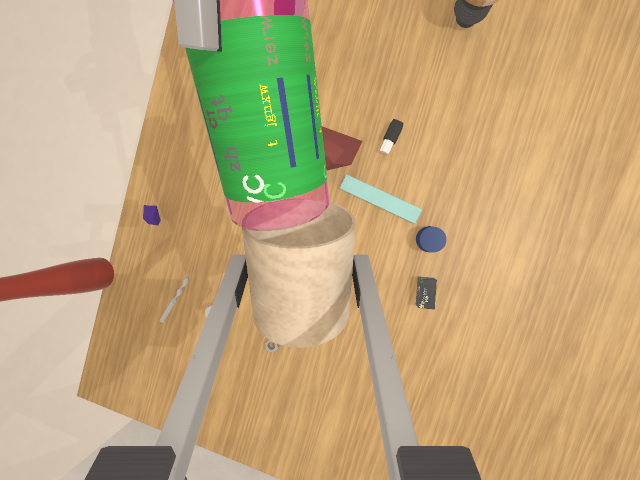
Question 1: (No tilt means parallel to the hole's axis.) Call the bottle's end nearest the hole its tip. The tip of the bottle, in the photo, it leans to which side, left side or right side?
right
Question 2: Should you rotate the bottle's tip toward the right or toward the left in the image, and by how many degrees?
Toward the left, 6.8°
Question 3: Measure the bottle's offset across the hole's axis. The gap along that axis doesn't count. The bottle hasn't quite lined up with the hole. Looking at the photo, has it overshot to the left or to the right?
It has overshot to the left.
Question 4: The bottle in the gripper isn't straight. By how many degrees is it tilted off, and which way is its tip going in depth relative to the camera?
3.0°, tip toward the camera
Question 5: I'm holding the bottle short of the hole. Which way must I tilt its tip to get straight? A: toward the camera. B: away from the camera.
B
